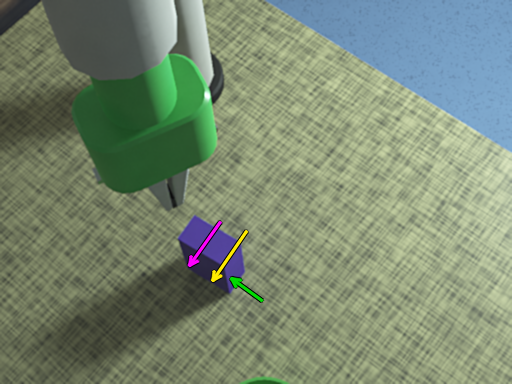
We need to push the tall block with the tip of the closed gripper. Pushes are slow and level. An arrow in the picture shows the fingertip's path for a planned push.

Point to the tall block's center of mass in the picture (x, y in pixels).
(212, 255)
